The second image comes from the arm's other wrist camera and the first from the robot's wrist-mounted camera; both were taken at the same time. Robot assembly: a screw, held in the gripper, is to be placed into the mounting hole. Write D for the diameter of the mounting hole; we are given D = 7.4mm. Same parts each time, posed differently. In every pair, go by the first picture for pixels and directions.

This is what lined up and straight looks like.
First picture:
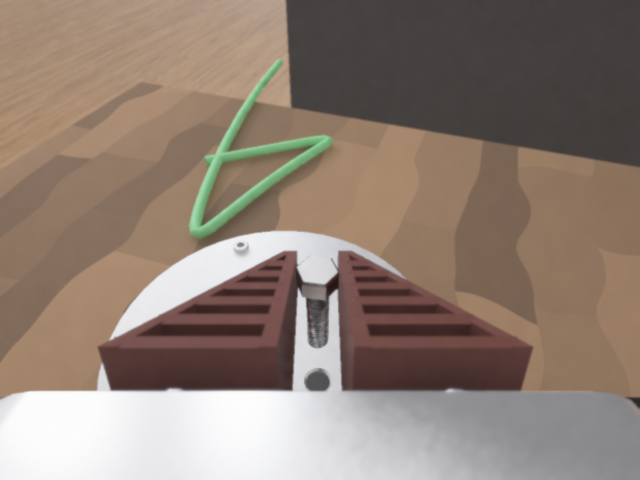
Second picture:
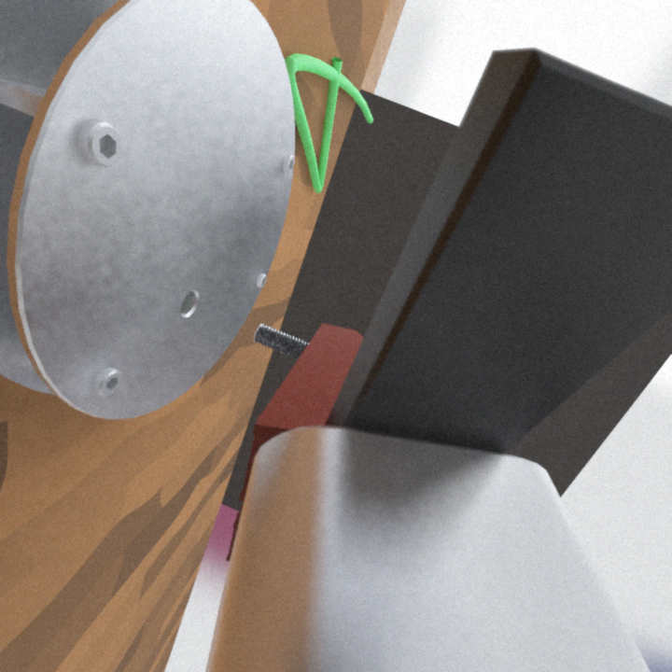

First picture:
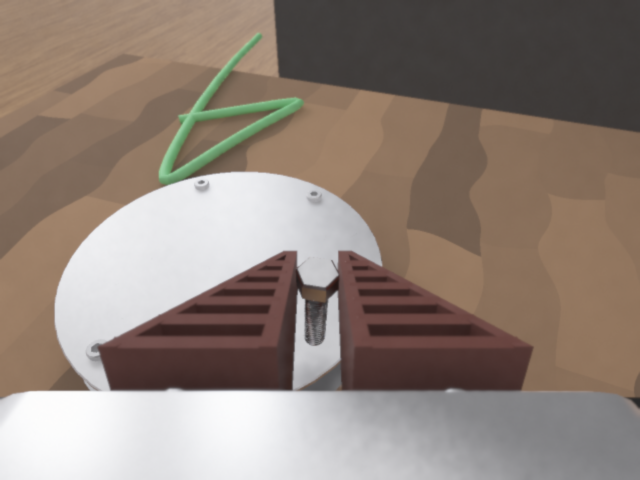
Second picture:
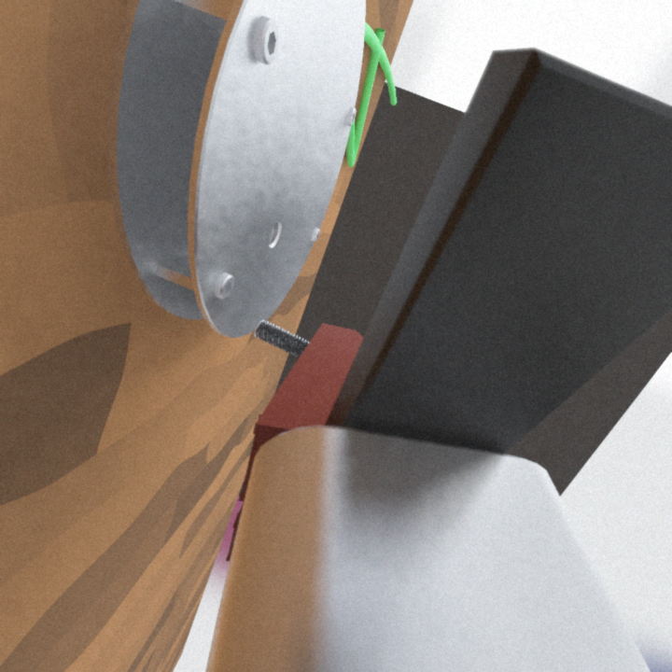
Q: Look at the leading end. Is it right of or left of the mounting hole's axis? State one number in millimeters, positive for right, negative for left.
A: 14.4

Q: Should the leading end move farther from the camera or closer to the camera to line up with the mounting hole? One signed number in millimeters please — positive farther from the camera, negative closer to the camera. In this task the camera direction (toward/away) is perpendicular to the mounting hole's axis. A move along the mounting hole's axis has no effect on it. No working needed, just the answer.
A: 26.3

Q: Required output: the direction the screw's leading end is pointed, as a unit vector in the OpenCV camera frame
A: [-0.04, 0.69, 0.72]

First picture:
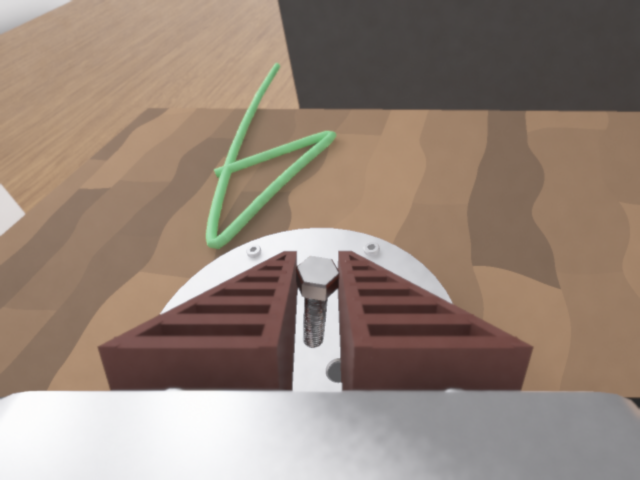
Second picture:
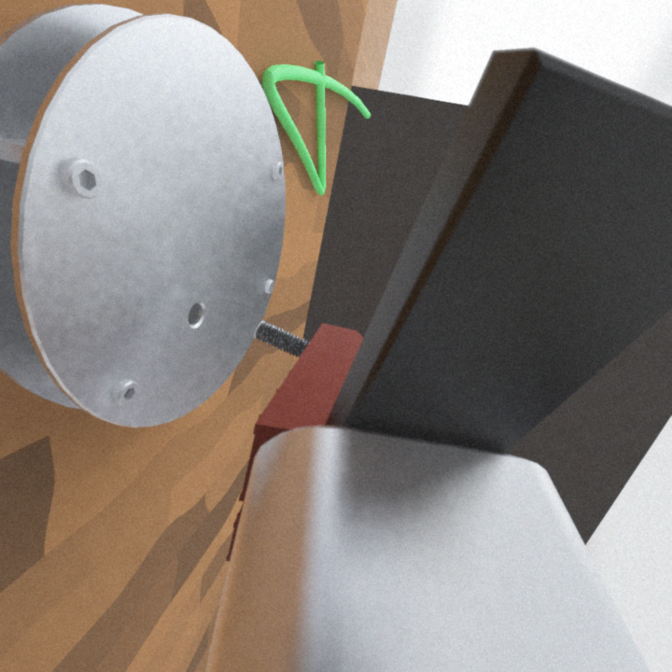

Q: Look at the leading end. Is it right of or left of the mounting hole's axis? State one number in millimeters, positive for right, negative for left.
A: -5.0

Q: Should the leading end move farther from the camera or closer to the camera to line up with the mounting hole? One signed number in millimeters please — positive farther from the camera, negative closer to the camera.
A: 2.3

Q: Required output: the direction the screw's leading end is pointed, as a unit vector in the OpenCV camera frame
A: [-0.05, 0.73, 0.69]

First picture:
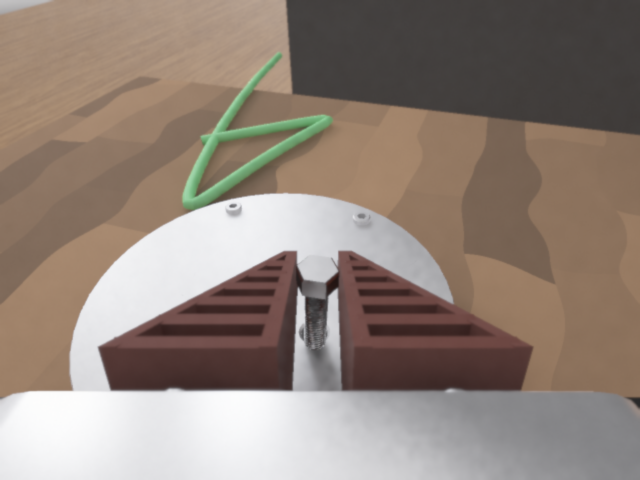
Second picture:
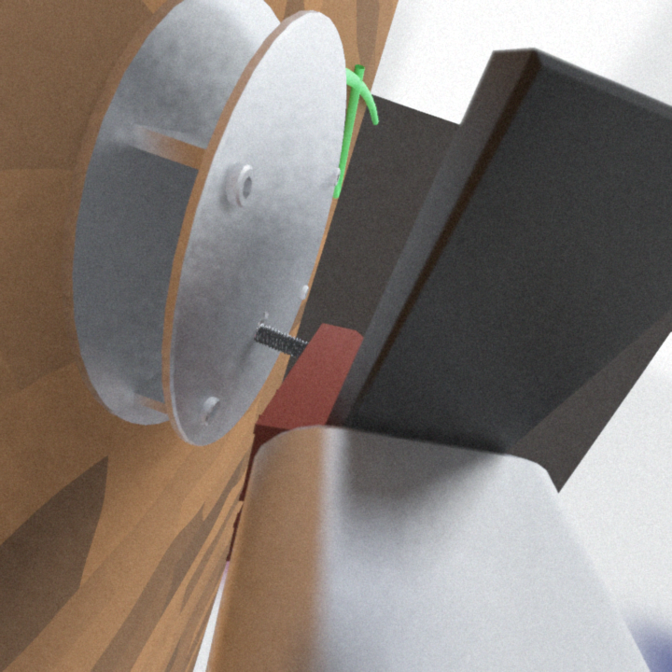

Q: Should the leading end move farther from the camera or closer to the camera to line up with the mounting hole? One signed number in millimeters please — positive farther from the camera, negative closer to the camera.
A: 3.6

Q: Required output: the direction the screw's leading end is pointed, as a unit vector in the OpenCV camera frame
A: [-0.03, 0.75, 0.66]
